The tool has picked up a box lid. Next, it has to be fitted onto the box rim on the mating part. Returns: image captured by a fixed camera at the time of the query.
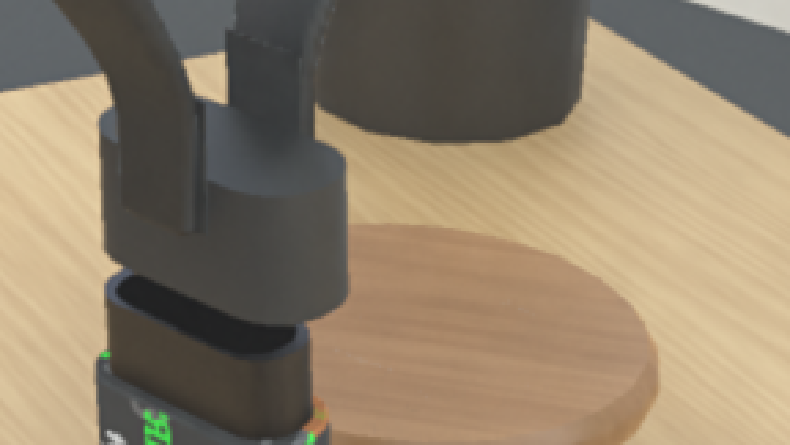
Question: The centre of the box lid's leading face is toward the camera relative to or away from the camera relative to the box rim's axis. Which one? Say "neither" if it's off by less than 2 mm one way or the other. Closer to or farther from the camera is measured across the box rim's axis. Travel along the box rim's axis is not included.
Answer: neither
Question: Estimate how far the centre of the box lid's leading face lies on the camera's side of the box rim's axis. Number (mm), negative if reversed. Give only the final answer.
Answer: +1.1
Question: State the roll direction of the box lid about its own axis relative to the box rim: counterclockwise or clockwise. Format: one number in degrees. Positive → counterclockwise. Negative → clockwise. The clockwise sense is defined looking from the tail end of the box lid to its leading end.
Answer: +1
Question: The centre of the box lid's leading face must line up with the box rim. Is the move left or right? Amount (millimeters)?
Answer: left, 3.3 mm
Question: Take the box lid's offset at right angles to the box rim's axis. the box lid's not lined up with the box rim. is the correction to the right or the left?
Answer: to the left
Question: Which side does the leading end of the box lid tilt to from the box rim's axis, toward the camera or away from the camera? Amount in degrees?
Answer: toward, 1°
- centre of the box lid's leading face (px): (223, 268)
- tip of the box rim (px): (204, 310)
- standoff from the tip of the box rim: 8.3 mm
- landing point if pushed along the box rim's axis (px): (225, 313)
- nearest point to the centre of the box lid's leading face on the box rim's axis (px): (202, 265)
